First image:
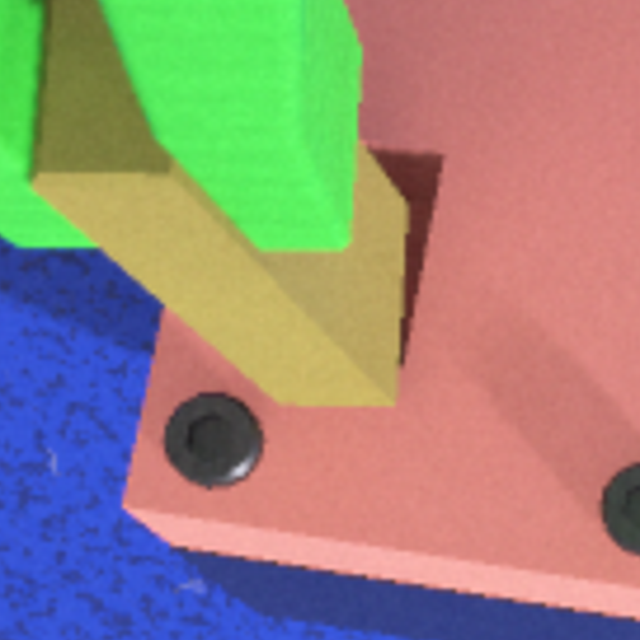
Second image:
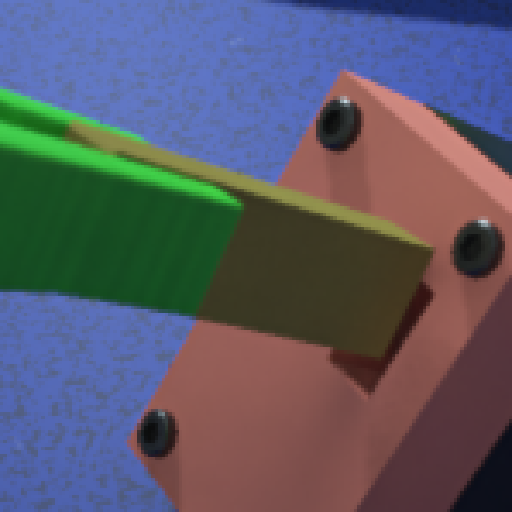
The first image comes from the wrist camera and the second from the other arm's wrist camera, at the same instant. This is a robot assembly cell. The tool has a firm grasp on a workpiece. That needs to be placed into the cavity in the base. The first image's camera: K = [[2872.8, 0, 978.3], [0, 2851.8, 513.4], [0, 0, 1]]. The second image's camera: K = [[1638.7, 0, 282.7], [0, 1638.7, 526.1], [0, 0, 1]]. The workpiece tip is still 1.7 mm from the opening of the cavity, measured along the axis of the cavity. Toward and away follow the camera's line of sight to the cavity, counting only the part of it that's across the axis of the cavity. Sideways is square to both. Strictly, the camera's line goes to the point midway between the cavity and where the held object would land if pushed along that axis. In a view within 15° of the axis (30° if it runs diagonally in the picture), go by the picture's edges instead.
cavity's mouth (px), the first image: [358, 249]
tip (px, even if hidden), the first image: [346, 306]
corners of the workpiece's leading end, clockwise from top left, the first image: [303, 214], [400, 215], [389, 399], [291, 398]
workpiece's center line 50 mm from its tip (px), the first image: [125, 63]
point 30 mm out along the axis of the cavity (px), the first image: [281, 117]
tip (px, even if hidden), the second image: [389, 291]
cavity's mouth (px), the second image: [380, 327]
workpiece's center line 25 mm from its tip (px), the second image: [249, 253]
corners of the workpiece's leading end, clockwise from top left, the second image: [395, 229], [433, 253], [383, 353], [347, 327]
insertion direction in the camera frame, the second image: [0.70, 0.10, 0.71]
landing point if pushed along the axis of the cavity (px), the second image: [398, 294]
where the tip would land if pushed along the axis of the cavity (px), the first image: [350, 312]

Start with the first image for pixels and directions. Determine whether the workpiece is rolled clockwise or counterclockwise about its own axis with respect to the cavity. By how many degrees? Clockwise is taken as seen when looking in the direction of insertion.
counterclockwise, 8°

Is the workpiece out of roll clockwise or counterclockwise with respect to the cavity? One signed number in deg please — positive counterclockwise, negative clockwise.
8

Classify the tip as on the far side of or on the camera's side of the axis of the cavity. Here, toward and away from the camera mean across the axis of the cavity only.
camera's side

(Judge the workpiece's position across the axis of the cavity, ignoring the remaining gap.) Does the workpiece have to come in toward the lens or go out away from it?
out

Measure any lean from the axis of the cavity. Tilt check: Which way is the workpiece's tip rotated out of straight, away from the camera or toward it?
The tip is rotated 3° toward the camera.

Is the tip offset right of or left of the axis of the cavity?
left

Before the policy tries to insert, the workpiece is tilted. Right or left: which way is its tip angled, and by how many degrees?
Right, 3 degrees

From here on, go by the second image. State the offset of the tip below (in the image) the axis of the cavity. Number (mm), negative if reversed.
-4.4

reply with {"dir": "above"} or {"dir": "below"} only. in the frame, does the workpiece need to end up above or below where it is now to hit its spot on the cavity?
{"dir": "below"}
